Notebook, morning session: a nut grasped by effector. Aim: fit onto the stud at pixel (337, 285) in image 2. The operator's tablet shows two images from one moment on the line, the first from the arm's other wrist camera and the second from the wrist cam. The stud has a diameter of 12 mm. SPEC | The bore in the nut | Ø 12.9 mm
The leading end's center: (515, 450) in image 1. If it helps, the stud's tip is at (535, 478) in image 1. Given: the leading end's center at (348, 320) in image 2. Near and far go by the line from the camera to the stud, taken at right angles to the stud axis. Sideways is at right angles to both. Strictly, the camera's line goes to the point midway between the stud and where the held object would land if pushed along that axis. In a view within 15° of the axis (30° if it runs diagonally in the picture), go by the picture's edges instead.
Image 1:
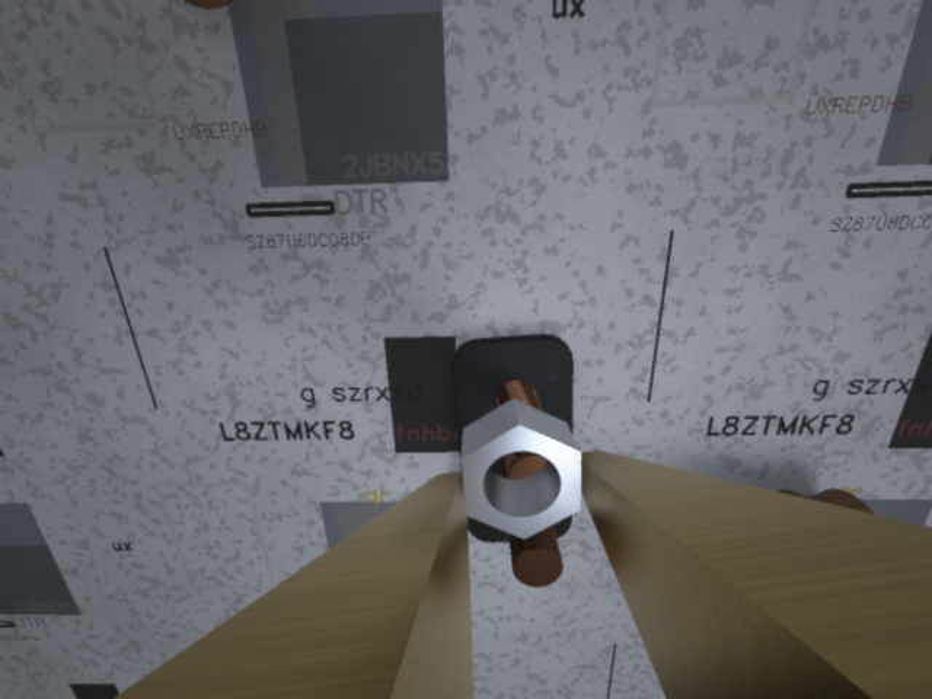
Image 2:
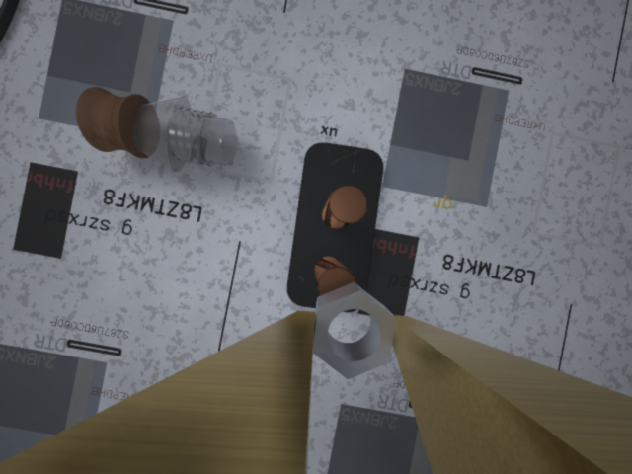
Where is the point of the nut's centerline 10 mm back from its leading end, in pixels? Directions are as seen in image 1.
(521, 484)
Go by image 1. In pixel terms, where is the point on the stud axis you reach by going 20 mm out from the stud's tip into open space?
(555, 561)
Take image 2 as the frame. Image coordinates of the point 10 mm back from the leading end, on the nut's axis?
(353, 334)
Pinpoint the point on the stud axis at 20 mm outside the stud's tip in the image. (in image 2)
(347, 304)
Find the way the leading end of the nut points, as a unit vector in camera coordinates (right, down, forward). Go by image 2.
[-0.02, -0.02, 1.00]
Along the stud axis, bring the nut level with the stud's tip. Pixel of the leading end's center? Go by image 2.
(346, 317)
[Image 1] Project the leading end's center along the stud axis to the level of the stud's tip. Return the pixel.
(514, 442)
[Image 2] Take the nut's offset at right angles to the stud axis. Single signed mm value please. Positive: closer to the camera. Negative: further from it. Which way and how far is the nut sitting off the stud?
-10
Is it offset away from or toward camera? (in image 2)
Away
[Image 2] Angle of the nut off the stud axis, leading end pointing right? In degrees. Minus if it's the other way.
1
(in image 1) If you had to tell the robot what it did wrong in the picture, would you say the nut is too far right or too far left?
I'd say it's too far left.
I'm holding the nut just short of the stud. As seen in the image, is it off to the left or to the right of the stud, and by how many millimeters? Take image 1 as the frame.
To the left, 3 mm
